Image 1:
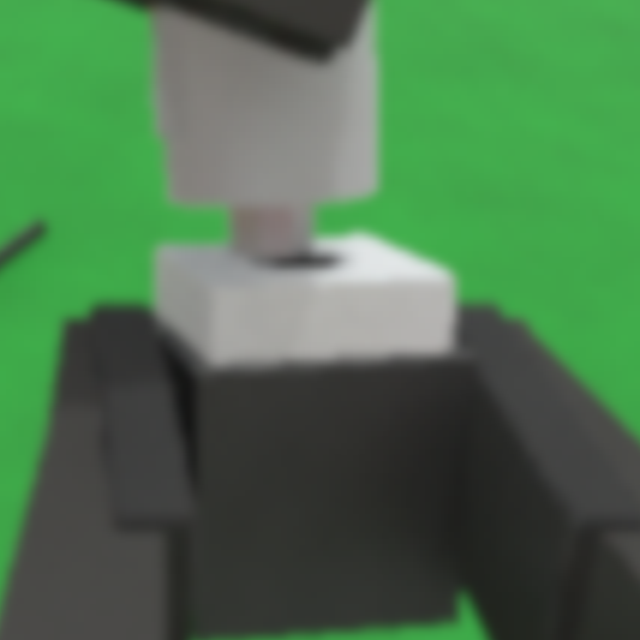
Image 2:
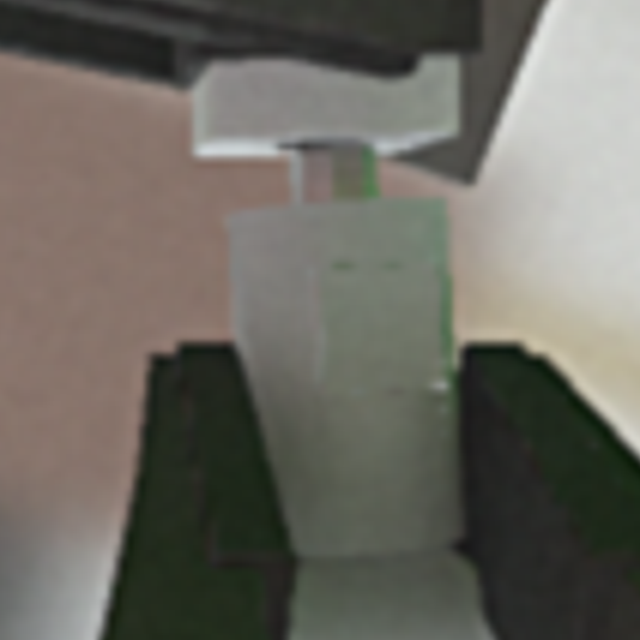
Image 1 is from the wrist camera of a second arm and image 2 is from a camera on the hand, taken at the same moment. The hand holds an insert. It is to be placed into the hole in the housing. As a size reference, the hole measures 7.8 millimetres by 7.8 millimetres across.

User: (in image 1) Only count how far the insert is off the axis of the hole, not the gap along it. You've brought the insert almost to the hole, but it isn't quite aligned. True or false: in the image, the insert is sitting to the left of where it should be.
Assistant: True
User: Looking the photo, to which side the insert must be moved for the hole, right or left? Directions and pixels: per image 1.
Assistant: Right
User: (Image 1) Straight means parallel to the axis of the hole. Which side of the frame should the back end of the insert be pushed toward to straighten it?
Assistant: Right
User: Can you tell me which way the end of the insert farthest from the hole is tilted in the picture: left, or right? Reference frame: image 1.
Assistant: Left
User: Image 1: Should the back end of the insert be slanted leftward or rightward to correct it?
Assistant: It should be slanted rightward.
